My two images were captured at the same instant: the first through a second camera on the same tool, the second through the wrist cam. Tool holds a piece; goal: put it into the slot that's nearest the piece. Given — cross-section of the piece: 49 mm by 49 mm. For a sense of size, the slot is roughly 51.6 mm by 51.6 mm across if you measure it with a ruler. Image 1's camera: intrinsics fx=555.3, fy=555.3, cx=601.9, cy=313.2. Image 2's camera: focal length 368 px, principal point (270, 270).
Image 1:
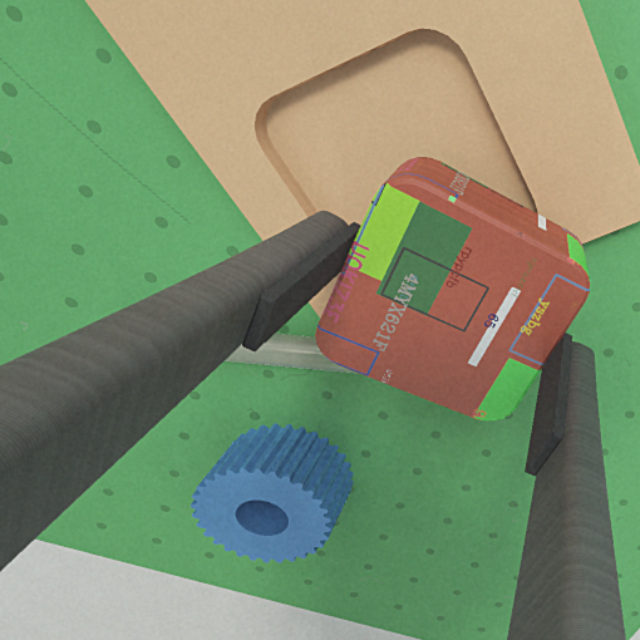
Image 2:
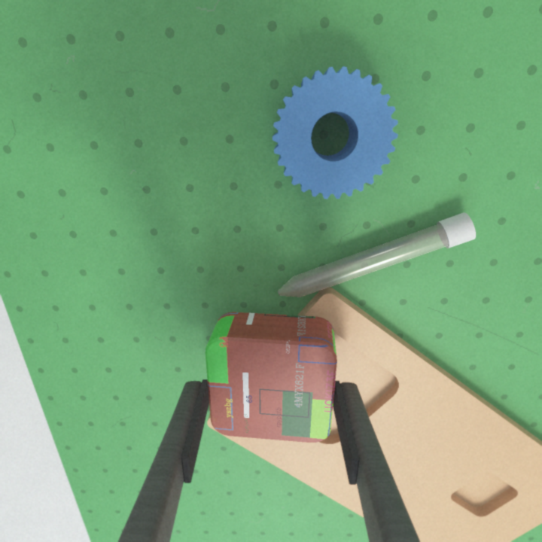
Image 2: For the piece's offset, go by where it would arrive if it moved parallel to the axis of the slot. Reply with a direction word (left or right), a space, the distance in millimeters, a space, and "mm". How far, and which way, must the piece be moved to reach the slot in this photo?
right 22 mm
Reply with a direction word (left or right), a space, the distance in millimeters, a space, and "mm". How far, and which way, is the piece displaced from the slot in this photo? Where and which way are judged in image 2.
left 22 mm
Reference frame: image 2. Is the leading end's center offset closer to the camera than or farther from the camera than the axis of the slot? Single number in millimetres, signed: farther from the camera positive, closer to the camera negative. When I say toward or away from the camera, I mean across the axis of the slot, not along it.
-17
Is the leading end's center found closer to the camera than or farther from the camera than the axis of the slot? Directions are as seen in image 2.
closer
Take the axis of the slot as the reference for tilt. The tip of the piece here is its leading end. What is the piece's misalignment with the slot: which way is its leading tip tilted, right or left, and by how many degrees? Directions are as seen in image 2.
Right, 3 degrees
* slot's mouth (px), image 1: (403, 176)
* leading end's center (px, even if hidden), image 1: (463, 278)
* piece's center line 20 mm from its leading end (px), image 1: (452, 315)
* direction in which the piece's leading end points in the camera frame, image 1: [-0.10, -0.47, 0.88]
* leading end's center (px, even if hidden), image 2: (274, 362)
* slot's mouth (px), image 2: (324, 390)
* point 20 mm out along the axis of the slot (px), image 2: (329, 424)
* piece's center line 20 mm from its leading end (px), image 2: (269, 394)
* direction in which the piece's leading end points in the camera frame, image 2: [0.10, -0.40, 0.91]
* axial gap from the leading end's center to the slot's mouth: 2 mm
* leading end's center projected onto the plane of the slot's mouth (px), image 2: (274, 359)
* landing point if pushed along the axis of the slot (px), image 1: (464, 275)
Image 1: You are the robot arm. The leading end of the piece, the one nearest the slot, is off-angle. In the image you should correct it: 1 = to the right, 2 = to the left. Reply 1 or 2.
1
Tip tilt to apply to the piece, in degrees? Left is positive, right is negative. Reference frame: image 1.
-3°
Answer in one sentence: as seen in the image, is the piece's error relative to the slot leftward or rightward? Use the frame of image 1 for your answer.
Its error is rightward.
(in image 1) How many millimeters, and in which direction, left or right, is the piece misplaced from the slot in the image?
11 mm, right
